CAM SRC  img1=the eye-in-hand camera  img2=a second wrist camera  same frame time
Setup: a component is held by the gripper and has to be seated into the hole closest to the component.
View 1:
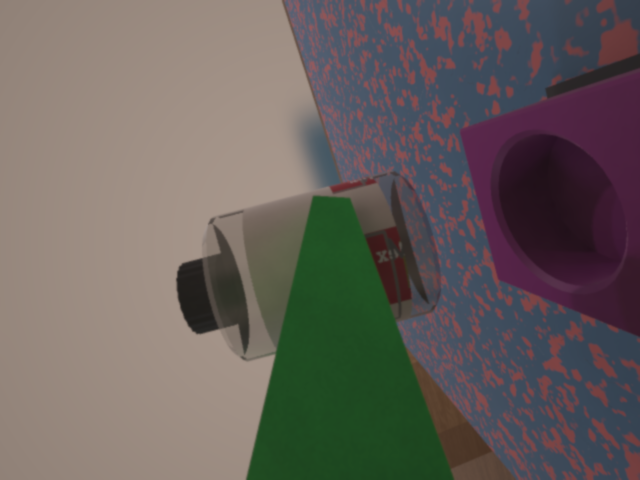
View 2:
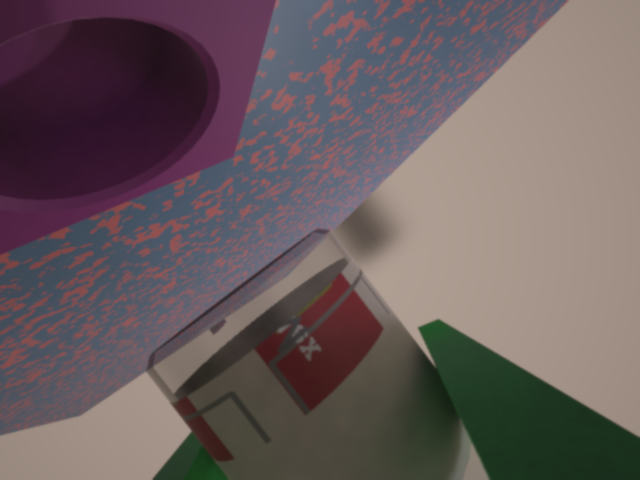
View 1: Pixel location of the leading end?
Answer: (412, 240)

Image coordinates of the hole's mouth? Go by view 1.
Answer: (544, 213)

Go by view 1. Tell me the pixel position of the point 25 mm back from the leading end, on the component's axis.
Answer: (338, 259)

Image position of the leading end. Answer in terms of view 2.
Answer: (239, 287)

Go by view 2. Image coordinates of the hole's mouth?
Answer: (106, 133)

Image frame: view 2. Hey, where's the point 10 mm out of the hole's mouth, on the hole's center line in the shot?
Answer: (132, 170)

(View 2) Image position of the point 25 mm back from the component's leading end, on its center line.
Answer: (308, 377)

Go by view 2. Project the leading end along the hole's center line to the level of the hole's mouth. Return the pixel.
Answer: (137, 139)

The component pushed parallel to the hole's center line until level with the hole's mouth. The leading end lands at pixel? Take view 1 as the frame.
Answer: (527, 197)

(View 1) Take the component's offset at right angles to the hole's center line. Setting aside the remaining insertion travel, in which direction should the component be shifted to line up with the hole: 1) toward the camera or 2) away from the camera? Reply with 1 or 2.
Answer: 1

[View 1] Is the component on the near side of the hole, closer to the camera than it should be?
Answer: No

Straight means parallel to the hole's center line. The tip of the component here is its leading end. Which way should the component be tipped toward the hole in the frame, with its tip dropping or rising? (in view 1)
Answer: rising

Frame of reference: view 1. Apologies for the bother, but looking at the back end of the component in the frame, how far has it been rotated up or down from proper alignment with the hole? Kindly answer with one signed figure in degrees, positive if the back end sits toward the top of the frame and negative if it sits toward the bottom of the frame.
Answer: +6°

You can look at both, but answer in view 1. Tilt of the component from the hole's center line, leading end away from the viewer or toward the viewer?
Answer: Toward

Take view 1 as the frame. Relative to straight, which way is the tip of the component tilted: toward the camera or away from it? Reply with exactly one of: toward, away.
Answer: toward

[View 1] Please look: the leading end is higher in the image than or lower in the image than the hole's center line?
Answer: Higher

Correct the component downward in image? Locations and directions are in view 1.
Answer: Yes

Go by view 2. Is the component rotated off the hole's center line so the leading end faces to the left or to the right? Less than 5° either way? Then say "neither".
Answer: neither

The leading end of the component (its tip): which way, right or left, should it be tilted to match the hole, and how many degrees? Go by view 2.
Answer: Right, 3°
